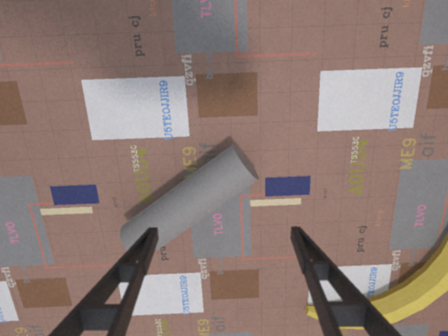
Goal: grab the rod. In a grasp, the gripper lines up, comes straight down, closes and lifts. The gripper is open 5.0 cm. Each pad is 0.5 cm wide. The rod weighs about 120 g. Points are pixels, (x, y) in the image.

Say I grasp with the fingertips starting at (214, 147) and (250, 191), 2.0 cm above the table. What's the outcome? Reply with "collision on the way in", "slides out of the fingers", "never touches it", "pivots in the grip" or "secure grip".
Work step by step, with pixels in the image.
Way in: clear.
The fingers overlap it by 1.6 cm from their tips.
Width at the pads: 3.5 cm
Once gripped, the pads press on it about 5° from head-on.
Weight: about 120 g
Center of mass: (188, 202), 4.9 cm horizontally from the middle of where it's gripped
The pads can hold that.
Answer: secure grip
